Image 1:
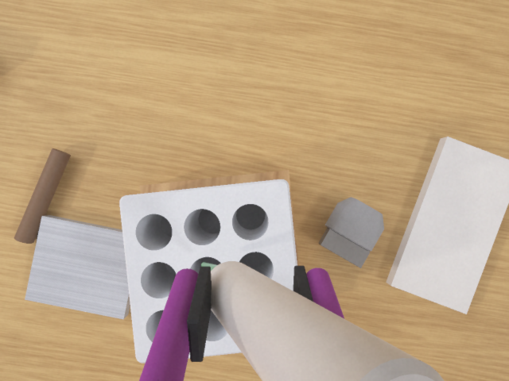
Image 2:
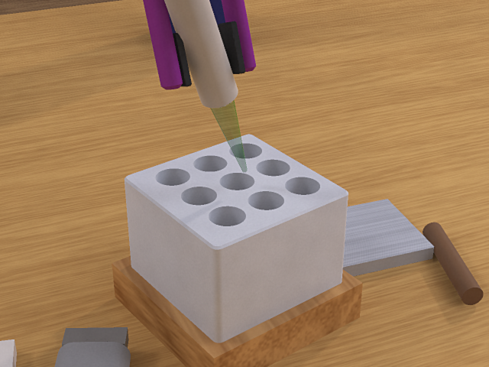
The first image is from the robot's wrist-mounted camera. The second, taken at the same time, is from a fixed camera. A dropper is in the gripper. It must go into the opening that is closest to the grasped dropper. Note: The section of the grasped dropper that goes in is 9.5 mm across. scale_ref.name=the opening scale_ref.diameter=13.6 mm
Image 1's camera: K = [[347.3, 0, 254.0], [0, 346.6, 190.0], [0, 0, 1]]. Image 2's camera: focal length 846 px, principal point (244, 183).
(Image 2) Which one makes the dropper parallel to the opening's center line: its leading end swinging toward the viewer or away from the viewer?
toward
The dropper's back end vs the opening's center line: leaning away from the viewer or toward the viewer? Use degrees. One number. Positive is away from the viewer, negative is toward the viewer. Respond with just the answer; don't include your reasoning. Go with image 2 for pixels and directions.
-12
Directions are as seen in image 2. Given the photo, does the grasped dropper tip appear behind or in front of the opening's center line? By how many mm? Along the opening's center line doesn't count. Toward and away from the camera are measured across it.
4 mm in front
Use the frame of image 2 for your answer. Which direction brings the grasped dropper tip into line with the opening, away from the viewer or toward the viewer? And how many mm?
4 mm away
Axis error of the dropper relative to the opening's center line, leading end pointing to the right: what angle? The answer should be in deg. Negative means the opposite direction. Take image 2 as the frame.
+15
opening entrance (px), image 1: (207, 275)
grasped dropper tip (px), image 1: (203, 264)
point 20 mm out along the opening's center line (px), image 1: (199, 290)
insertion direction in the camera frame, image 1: [-0.01, 0.00, 1.00]
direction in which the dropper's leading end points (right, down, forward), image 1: [-0.32, 0.04, 0.95]
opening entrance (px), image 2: (237, 181)
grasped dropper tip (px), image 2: (244, 170)
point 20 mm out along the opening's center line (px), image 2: (236, 135)
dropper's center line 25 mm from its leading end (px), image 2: (227, 120)
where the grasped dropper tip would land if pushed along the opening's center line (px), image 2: (244, 187)
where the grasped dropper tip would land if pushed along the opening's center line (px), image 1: (206, 260)
